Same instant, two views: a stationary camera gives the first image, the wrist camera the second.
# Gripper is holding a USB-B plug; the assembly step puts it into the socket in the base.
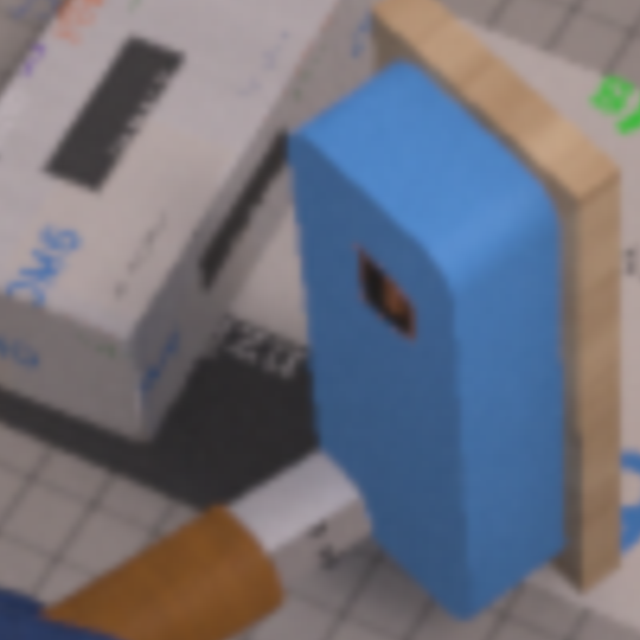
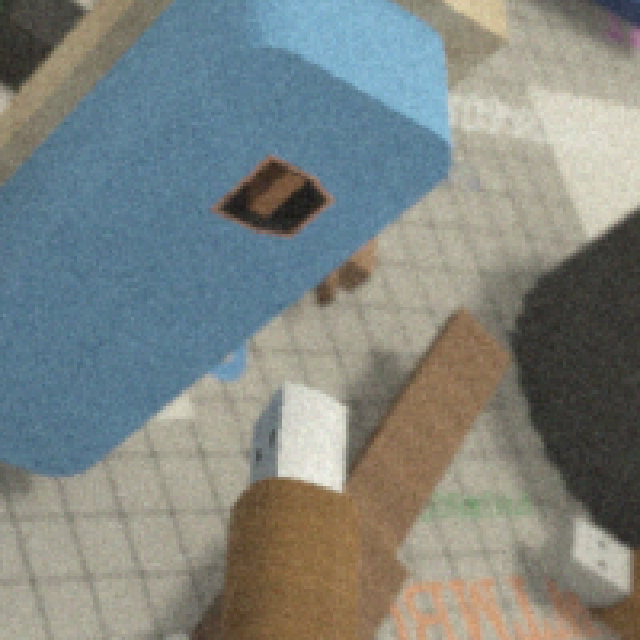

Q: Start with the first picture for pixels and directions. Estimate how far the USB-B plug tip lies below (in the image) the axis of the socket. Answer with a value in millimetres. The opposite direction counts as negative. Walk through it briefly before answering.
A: Tip at [348, 494], socket at [387, 297]
Gap along the axis ≈ 14.8 mm
Pushed straight in, it lands at [457, 415]
Its miss has a component of 136.3 px down in the image
Scale that way ≈ 9.62 px/mm
Offset = 136.3 / 9.62 = 14.2 mm
Final answer: 14.2
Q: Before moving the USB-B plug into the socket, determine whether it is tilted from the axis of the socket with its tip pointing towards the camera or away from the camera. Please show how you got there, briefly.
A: If it were straight, the USB-B plug would be seen about 72° from end-on
It's seen about 75° from end-on
Its back end leans 75 - 72 = 3° away from the camera, so its tip points towards the camera
Final answer: Towards
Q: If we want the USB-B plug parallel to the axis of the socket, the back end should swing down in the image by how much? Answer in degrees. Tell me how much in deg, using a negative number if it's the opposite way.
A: 4
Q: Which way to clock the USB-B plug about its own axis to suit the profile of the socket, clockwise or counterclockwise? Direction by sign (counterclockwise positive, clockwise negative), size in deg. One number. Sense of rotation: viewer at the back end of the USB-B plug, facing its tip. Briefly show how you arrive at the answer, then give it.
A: Across its tip, its midline runs from [329, 476] to [367, 513]
Matched to the socket, that would run from [328, 470] to [368, 518]
So it's rolled about 15° counterclockwise
Final answer: -15
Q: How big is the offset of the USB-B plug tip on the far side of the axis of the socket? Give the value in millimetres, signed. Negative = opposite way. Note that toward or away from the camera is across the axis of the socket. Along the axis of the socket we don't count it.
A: 3.8
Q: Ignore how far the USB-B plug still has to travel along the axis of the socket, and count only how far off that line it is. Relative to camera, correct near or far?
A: Near
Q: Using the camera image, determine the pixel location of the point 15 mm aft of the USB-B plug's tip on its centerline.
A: [228, 569]
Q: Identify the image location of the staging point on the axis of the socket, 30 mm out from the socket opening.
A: [160, 459]
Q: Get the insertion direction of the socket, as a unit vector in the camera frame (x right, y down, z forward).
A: [0.74, -0.57, 0.36]
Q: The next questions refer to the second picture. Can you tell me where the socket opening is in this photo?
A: [276, 201]
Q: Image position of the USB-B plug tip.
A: [301, 411]
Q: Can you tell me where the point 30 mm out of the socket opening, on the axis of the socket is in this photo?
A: [283, 459]
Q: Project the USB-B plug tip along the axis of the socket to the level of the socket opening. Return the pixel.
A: [297, 294]
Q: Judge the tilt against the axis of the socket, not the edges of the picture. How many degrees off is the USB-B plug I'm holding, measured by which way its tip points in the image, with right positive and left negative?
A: 4°
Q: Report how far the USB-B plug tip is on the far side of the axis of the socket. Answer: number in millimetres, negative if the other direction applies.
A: 14.6
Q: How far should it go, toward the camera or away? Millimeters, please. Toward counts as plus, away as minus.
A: +14.6 mm
